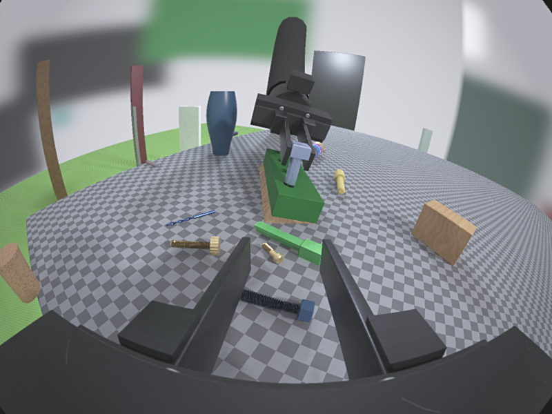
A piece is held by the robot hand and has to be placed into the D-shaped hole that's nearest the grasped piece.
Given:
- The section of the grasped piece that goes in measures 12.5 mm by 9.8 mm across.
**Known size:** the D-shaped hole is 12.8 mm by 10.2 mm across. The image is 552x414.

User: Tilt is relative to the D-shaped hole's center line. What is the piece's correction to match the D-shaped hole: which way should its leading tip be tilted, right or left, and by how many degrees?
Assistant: Left, 2 degrees
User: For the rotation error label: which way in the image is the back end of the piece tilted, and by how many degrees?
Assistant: Left, 2°
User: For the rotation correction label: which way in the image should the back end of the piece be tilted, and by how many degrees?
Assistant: Right, 2°
